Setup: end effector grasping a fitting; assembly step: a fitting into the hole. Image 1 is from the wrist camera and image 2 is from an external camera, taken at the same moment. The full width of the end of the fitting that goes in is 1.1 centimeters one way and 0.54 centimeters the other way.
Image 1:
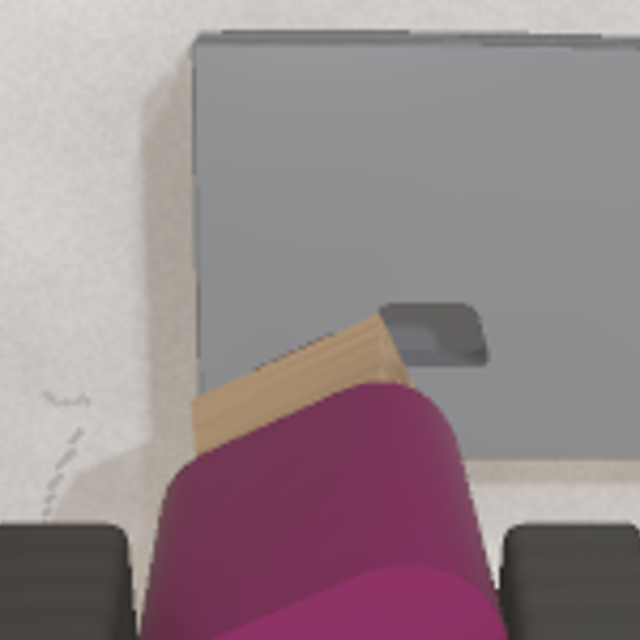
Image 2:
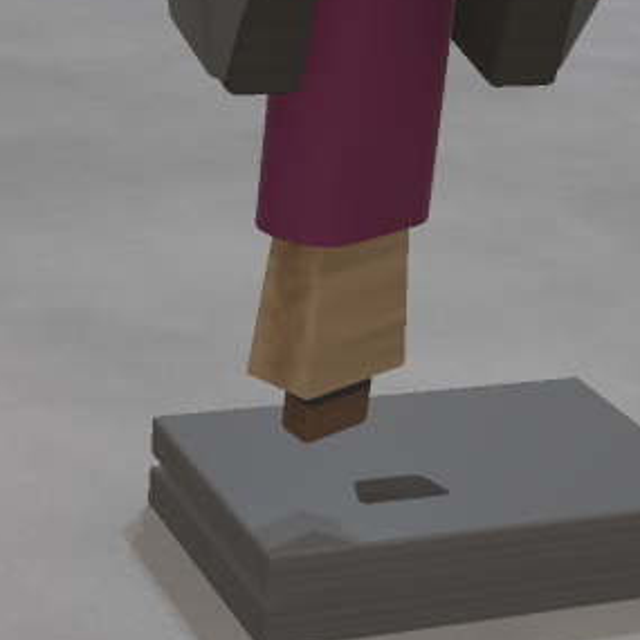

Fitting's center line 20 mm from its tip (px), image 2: x=338, y=263
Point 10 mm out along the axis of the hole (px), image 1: x=434, y=369
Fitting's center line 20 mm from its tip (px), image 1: x=309, y=464
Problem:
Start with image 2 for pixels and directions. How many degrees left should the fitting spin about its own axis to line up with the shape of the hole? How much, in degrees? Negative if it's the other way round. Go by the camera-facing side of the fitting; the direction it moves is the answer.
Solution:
+25.7
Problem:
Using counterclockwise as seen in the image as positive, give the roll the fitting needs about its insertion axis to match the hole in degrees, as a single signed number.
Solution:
-25.7
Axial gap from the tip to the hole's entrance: 10 mm
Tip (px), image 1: x=307, y=375
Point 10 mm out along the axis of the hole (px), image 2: x=404, y=411
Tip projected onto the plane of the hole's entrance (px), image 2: x=313, y=500
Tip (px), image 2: x=320, y=425
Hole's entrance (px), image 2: x=396, y=488
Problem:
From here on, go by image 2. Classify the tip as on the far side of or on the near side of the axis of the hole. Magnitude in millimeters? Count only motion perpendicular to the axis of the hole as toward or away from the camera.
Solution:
6 mm to the near side
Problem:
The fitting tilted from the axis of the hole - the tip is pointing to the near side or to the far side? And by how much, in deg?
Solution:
0.5° to the far side
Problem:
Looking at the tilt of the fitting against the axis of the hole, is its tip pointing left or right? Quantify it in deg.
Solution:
1.2° left
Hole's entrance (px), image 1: x=427, y=335
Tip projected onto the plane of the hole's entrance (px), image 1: x=307, y=342
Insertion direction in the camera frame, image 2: [-0.08, 0.94, 0.33]
